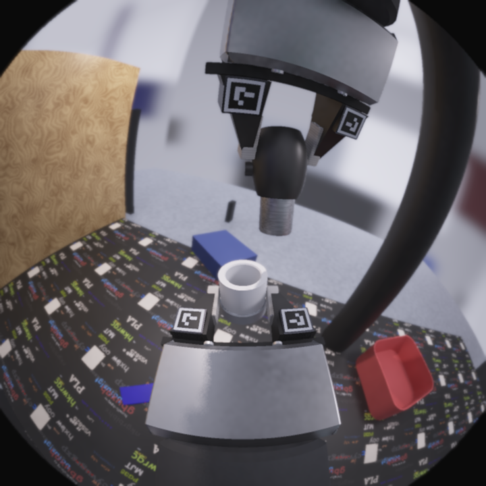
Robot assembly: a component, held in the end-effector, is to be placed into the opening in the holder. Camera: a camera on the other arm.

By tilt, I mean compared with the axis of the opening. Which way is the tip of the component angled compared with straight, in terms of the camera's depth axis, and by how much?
Toward the camera, 6.6°
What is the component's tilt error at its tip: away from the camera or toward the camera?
The tip is off by 6.6° toward the camera.
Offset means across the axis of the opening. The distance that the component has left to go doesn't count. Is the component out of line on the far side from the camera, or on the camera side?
On the far side from the camera, 9.7 mm.
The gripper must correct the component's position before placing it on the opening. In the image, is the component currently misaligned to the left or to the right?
To the right
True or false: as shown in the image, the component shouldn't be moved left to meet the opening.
False
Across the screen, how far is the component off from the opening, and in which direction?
19.7 mm to the right
